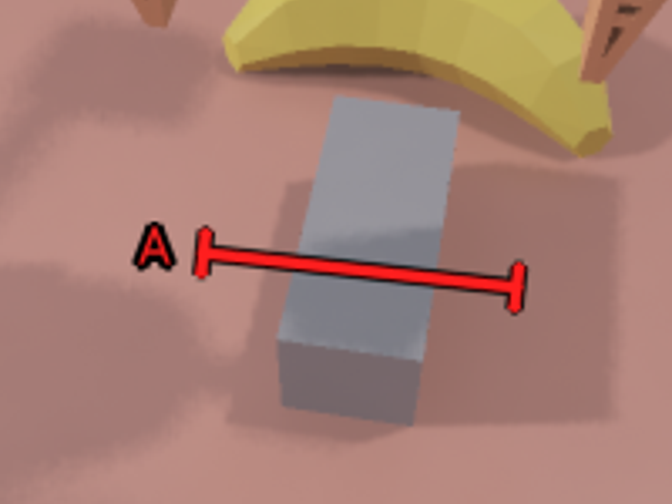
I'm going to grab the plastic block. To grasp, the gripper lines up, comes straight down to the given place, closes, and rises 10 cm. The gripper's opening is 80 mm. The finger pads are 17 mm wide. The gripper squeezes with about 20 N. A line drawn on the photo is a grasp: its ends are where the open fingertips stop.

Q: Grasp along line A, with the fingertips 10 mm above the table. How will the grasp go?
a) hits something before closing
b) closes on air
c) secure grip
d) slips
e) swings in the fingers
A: c
